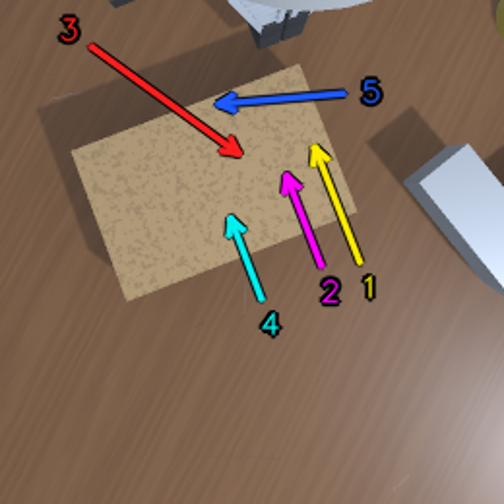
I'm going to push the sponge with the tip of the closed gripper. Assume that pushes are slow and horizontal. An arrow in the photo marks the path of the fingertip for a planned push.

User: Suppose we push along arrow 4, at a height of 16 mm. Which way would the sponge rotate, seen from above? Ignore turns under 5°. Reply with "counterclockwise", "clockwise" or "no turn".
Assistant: no turn
